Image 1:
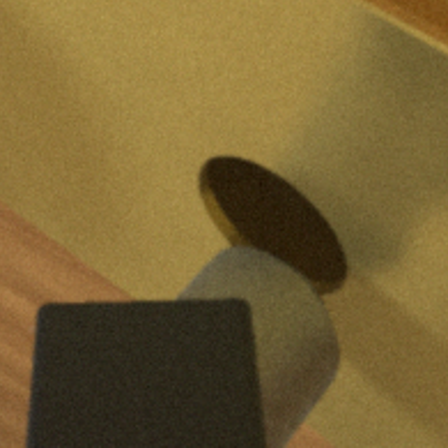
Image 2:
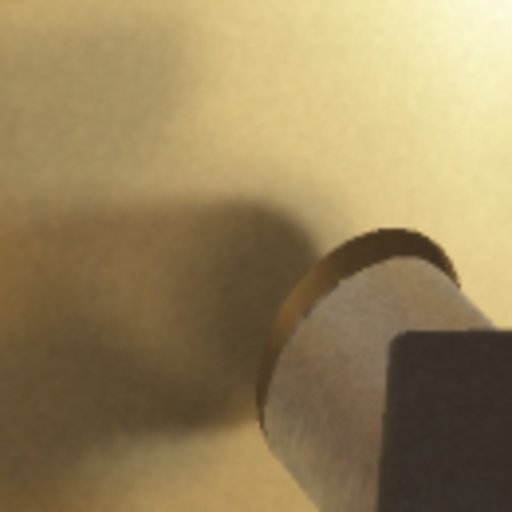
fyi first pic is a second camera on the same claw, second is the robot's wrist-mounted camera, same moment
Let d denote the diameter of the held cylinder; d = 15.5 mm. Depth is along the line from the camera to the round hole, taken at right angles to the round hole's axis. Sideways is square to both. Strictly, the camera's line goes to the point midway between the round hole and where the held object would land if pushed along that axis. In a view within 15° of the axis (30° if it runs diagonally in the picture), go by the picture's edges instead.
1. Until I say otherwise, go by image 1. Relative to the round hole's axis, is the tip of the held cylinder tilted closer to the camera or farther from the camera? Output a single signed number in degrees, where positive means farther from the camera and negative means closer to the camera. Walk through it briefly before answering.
If it were straight, the held cylinder would be seen about 64° from end-on
It's seen about 53° from end-on
Its back end leans 64 - 53 = 11° closer to the camera, so its tip points farther from the camera
Answer: 11
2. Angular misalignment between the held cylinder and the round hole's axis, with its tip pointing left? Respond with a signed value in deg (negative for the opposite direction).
-5
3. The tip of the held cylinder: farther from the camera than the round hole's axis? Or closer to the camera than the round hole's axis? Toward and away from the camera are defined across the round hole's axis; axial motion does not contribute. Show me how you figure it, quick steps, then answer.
Image 1: tip at (280, 307), round hole at (270, 225)
Image 2: tip at (346, 347), round hole at (363, 352)
Let g be the gap along the axis, d the offset away from image 1's camera, and s the offset to the right in image 1
s ≈ 5.1 mm
In image 1 it looks 5.2 mm out along the axis: 0.88 g + 0.48 d - 0.01 s = 5.2
In image 2 it looks 0.4 mm across the axis (down is positive): -0.84 d + 0.55 s = 0.4
Solving: g = 4.4 mm, d = 2.9 mm
Answer: farther
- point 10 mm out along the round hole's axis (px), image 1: (215, 305)
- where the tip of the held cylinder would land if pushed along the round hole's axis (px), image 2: (313, 318)
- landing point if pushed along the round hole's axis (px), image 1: (303, 271)
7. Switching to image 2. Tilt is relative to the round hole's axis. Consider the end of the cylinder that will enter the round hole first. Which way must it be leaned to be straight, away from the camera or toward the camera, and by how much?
Away from the camera, 10°
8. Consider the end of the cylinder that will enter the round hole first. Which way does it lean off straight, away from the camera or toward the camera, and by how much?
Toward the camera, 10°
